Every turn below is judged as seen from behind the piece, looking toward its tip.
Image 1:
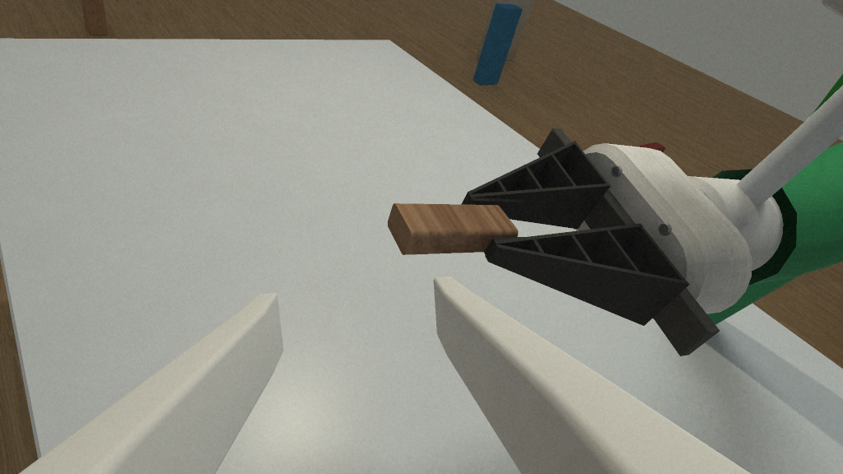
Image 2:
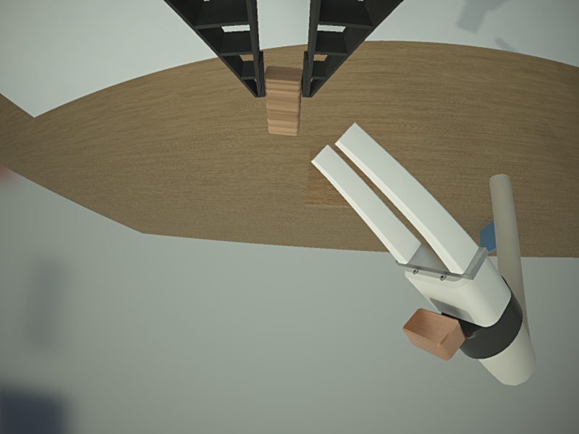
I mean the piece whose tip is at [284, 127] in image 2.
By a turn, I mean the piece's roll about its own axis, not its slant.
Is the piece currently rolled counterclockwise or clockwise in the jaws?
Clockwise
